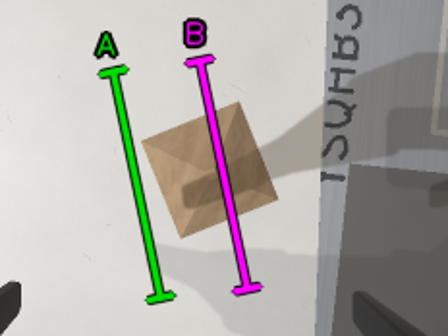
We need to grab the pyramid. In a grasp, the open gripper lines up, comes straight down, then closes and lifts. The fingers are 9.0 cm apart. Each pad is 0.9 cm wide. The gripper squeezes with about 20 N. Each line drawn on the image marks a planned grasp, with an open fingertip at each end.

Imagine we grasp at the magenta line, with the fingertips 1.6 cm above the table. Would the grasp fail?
Yes.
